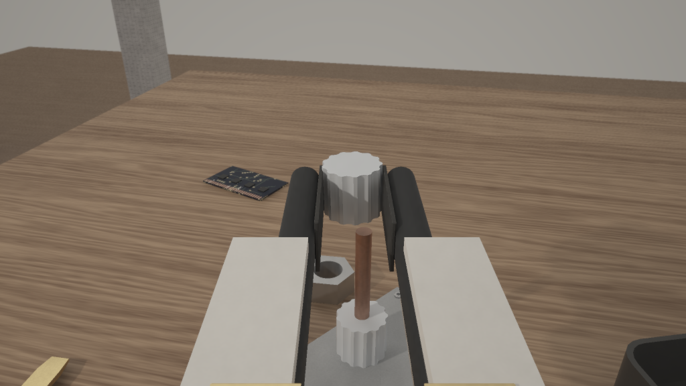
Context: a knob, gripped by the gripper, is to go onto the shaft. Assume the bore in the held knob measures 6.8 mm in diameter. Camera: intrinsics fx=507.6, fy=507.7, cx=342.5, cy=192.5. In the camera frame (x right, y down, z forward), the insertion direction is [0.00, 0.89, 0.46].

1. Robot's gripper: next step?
Shift the knob 4 mm right and 1 mm closer to the camera. Then guide it straight on.

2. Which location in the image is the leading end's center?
[352, 210]

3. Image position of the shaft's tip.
[363, 231]

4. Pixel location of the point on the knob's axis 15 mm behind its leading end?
[352, 175]

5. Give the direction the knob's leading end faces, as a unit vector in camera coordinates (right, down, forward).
[0.03, 0.88, 0.47]

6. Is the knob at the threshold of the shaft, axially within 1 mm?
no

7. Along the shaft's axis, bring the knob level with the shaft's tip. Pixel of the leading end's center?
[352, 230]

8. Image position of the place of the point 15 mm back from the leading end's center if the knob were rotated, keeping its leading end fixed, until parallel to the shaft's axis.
[353, 174]

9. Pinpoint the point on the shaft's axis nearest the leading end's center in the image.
[364, 211]
